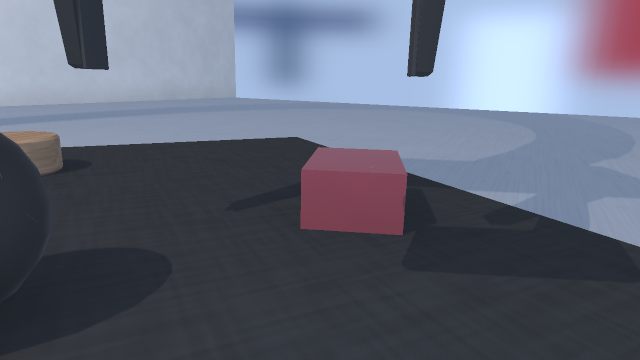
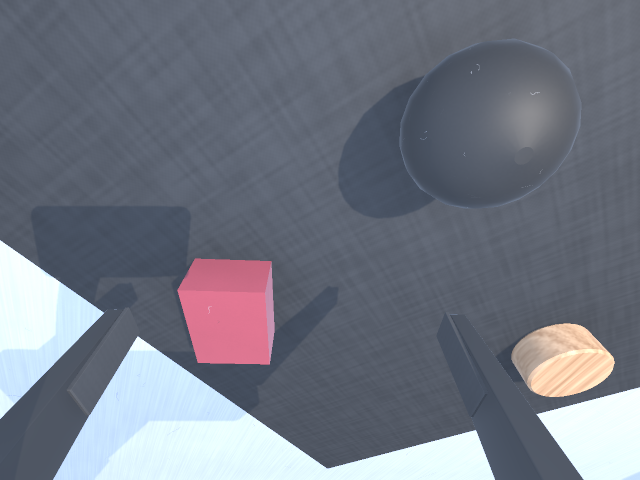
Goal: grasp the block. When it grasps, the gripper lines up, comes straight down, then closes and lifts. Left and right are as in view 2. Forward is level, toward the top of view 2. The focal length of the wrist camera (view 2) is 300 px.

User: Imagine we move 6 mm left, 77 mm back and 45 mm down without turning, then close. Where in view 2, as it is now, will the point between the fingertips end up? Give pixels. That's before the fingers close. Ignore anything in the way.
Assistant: (292, 352)

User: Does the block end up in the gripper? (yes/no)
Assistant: no

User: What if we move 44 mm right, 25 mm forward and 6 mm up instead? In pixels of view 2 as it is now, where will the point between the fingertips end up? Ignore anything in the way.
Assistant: (444, 275)

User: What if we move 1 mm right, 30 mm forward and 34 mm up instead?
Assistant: (275, 356)

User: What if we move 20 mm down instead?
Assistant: (293, 281)

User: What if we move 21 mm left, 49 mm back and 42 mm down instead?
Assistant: (261, 324)

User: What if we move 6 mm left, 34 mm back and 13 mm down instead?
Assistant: (281, 352)

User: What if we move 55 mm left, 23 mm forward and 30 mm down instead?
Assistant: (142, 219)

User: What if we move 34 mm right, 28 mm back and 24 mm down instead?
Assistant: (373, 322)
